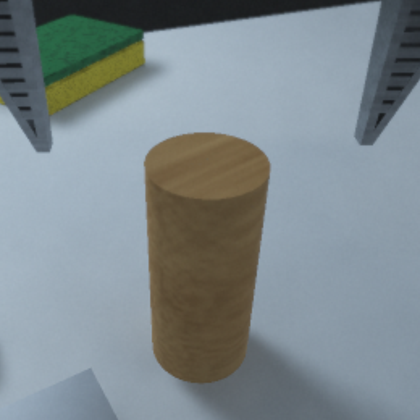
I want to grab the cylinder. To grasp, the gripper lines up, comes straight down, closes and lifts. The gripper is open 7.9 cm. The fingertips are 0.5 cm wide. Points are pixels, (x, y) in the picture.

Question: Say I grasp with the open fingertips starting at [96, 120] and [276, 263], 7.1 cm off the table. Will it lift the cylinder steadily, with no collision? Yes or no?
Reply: No
